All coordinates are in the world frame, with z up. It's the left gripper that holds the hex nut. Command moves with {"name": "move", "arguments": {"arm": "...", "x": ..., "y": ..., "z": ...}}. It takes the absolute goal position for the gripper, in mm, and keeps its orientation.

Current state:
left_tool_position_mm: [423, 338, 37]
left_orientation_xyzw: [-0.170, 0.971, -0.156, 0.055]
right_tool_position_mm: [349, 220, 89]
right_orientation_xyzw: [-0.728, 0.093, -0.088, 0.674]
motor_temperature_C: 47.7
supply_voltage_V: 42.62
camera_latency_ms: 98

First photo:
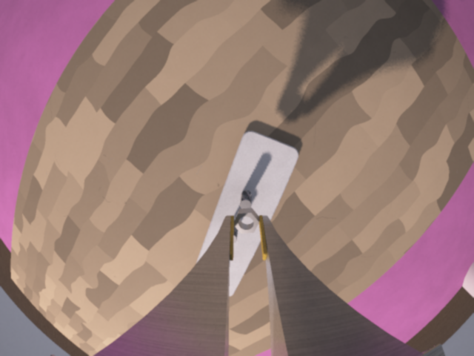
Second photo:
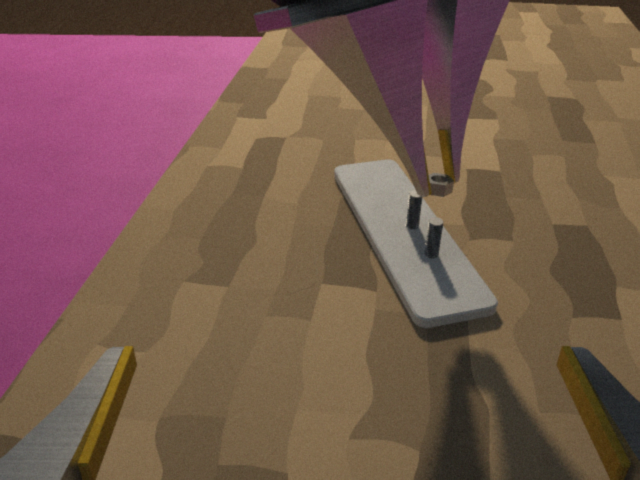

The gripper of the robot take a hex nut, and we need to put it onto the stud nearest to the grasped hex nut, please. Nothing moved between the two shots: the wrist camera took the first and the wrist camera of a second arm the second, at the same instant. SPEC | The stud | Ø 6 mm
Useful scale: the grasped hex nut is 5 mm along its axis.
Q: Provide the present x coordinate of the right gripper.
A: 349
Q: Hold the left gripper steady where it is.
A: {"name": "move", "arguments": {"arm": "left", "x": 423, "y": 338, "z": 37}}
